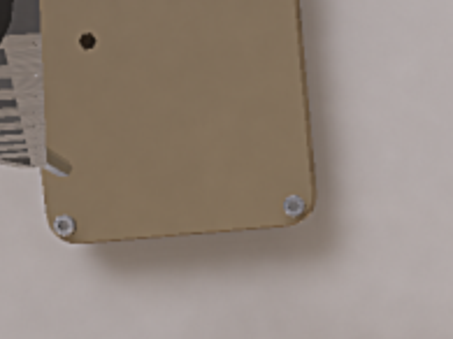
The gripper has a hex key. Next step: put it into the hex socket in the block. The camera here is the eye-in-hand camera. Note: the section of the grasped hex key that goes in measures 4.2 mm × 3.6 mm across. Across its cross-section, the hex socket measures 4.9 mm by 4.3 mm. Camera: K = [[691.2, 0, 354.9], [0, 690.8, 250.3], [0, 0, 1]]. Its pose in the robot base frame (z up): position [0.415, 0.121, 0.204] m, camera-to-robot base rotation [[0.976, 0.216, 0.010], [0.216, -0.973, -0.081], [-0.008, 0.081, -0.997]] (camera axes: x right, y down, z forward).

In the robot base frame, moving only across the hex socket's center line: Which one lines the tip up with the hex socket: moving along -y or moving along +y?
+y
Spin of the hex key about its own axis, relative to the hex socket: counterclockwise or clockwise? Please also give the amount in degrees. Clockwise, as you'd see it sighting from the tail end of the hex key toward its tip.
Unclear from this view: somewhere between 16 degrees clockwise and 19 degrees counterclockwise. A closer look or another angle would help.
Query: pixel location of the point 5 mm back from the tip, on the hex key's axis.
(55, 163)
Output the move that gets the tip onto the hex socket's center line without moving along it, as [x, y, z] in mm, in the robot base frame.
[-13.9, 33.0, 0.0]
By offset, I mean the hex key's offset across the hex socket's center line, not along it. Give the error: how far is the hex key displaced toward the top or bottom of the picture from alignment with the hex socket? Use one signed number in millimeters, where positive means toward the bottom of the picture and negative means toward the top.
+31.4 mm
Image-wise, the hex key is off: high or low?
Low
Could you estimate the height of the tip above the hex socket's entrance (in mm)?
32.6 mm
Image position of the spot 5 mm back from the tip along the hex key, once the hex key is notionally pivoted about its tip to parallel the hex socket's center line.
(54, 167)
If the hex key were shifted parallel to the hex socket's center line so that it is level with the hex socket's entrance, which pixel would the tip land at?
(115, 173)
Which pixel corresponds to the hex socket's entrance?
(87, 41)
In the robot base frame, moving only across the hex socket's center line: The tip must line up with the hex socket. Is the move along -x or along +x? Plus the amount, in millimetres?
-x, 13.9 mm
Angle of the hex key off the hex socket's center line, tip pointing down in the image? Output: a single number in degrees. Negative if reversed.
11
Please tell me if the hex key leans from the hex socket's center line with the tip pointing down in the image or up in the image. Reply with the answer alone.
Down
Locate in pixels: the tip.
(64, 168)
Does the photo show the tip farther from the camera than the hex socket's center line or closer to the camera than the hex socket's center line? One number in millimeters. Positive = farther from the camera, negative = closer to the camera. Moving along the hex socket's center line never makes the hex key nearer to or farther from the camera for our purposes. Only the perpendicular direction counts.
-17.2
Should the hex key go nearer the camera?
No
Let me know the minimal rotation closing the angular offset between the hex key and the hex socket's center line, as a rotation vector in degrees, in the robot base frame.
[11, -1, 0]
